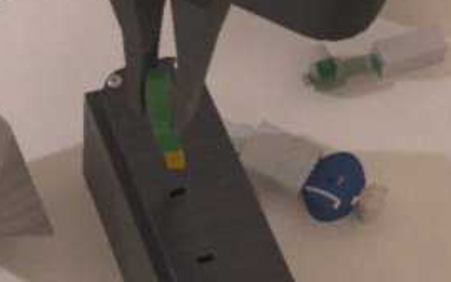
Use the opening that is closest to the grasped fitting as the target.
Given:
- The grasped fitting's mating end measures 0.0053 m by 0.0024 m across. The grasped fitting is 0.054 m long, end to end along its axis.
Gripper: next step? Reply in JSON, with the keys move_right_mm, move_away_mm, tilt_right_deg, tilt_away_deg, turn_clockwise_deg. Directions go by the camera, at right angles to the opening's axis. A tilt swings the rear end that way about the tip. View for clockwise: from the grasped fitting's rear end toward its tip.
{"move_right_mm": 1.7, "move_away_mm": -4.0, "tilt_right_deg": 10, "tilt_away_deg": 6, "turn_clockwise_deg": -23}
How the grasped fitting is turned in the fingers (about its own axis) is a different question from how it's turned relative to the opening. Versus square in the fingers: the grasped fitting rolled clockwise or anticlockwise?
anticlockwise
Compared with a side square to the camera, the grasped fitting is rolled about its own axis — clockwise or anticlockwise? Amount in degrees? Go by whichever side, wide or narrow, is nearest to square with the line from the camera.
Can't tell exactly from this view: probably between 19 degrees clockwise and 10 degrees anticlockwise. A closer look or another angle would help.
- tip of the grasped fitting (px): (176, 165)
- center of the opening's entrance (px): (178, 191)
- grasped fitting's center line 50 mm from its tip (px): (157, 83)
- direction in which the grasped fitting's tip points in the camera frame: [0.18, 0.45, 0.88]
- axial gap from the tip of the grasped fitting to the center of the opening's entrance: 9.4 mm
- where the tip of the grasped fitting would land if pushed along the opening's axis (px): (174, 180)
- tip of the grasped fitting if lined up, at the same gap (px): (180, 176)
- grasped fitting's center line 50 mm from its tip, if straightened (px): (187, 71)
